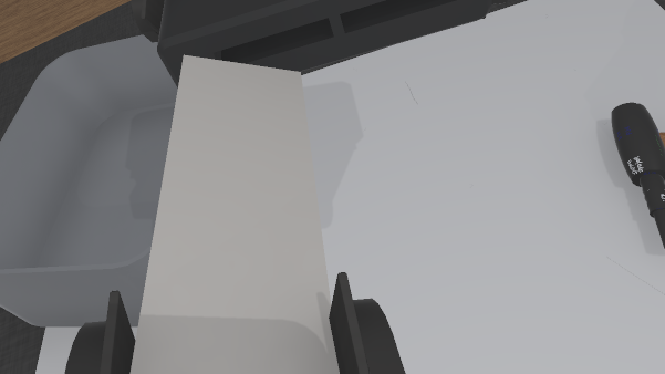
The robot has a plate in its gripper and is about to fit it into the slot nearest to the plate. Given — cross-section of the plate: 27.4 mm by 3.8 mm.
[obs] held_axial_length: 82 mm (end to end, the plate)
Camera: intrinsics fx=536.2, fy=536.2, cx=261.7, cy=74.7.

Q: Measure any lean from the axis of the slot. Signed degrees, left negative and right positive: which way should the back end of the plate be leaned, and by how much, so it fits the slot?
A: +2°

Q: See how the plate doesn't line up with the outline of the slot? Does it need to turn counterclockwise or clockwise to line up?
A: counterclockwise

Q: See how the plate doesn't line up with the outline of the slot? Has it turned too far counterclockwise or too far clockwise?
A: clockwise

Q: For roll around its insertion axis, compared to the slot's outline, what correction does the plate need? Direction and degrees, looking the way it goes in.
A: Counterclockwise 29°

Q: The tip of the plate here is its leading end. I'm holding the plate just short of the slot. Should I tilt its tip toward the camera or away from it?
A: Toward the camera.

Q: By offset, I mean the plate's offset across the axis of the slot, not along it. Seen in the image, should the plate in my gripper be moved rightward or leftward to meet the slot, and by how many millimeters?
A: Rightward, 8 mm

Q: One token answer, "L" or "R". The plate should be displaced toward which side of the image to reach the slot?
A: R

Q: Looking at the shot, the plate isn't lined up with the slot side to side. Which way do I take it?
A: Right
